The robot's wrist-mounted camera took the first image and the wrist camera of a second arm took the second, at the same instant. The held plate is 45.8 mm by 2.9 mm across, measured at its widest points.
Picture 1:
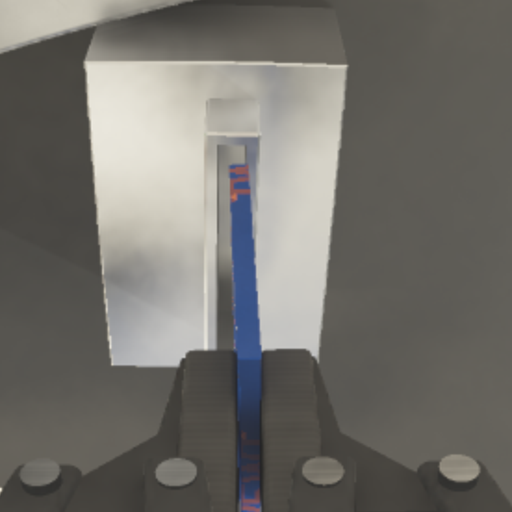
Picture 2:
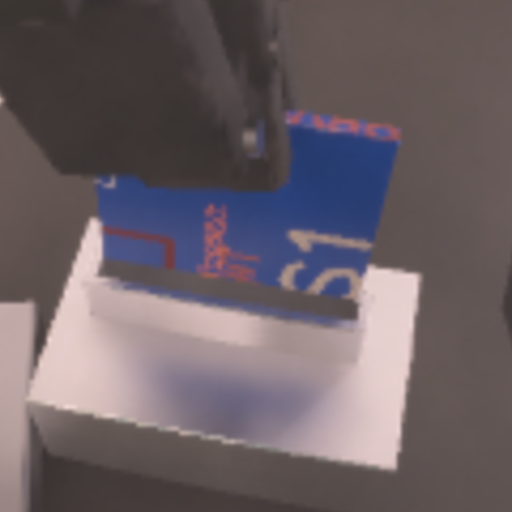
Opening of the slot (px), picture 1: (229, 267)
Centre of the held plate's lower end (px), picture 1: (240, 278)
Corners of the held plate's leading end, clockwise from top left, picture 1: (229, 163), (248, 163), (250, 372), (234, 372)
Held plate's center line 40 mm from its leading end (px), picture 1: (250, 470)
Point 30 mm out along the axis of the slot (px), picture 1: (227, 395)
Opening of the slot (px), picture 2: (226, 288)
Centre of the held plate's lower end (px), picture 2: (231, 272)
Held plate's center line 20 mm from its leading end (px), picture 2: (236, 200)
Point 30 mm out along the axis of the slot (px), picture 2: (225, 182)
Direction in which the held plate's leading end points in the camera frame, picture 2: [-0.03, 0.62, 0.78]
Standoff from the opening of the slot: 2.4 mm
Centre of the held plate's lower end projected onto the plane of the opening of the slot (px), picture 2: (231, 280)
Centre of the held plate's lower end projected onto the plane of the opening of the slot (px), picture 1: (240, 269)
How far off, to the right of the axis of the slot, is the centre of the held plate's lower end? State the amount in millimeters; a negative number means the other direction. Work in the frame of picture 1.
1.9
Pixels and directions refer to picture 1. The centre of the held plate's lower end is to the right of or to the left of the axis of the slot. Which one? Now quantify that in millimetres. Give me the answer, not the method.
Right, 1.9 mm
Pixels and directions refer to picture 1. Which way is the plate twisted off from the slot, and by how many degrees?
Counterclockwise, 2°
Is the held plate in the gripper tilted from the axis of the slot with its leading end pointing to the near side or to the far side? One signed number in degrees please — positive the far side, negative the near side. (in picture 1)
-2
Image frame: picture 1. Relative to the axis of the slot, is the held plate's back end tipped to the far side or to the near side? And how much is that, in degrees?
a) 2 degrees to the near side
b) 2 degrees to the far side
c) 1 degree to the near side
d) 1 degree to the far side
b
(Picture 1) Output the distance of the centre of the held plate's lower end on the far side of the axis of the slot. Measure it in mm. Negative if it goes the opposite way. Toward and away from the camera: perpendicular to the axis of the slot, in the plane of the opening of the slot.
0.4
